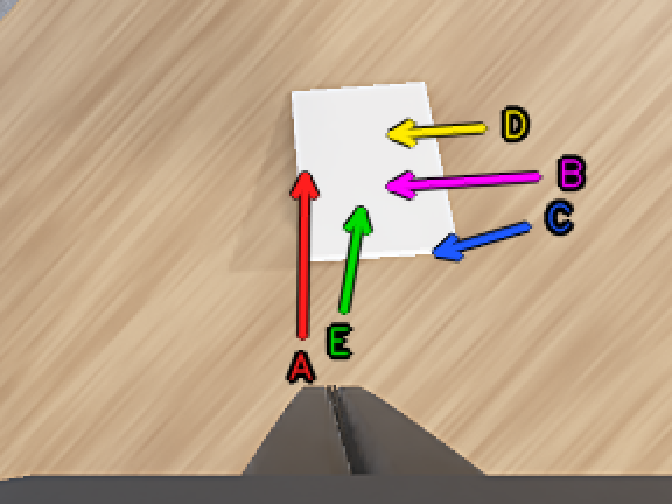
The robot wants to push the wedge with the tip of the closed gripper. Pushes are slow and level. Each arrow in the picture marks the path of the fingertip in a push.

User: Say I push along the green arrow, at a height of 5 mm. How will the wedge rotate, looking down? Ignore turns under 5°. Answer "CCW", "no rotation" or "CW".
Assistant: no rotation
